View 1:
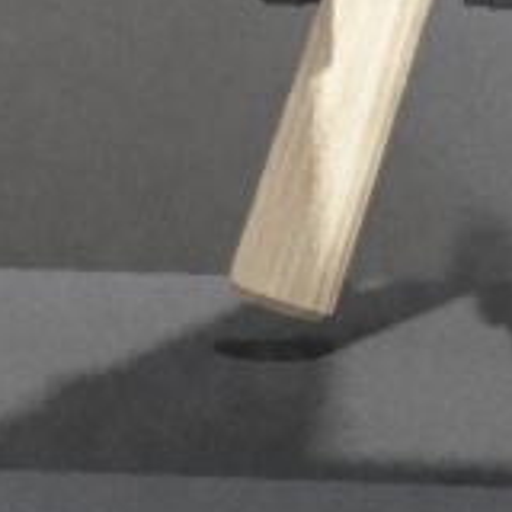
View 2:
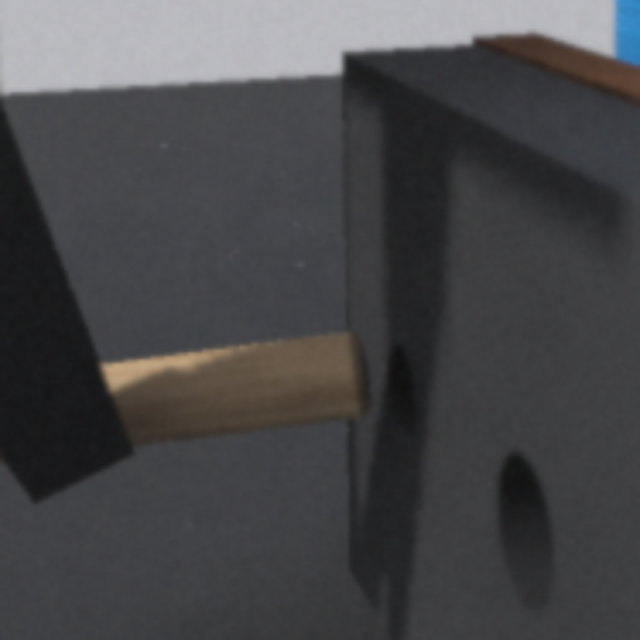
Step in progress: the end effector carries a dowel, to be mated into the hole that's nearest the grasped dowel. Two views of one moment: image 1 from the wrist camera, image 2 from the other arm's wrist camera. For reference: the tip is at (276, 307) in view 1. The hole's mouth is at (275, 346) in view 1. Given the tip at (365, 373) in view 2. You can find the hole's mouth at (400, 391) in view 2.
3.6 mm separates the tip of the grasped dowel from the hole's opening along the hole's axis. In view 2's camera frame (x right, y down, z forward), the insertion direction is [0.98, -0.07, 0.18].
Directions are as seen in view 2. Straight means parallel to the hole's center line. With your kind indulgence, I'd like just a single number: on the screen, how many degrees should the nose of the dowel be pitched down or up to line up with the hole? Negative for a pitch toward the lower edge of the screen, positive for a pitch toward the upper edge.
-2°
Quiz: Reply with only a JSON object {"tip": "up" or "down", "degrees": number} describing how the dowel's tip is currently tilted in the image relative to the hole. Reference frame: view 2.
{"tip": "up", "degrees": 2}
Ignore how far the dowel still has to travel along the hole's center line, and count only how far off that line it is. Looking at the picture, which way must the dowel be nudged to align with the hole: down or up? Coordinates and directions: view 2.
Down
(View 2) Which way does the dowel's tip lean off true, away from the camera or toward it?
Toward
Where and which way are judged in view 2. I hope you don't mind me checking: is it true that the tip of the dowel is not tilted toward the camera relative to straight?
No
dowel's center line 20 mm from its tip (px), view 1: (352, 72)
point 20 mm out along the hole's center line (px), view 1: (280, 102)
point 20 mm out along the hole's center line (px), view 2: (211, 410)
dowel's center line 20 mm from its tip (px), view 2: (177, 397)
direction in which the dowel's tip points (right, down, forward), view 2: [0.98, -0.14, -0.13]
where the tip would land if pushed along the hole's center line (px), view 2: (399, 370)
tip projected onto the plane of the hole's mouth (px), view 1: (275, 352)
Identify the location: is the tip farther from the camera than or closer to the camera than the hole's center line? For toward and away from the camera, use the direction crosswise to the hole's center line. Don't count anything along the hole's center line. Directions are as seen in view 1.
closer
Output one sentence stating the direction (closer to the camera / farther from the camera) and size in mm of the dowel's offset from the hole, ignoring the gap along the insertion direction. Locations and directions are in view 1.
The dowel is 2.3 mm closer to the camera.
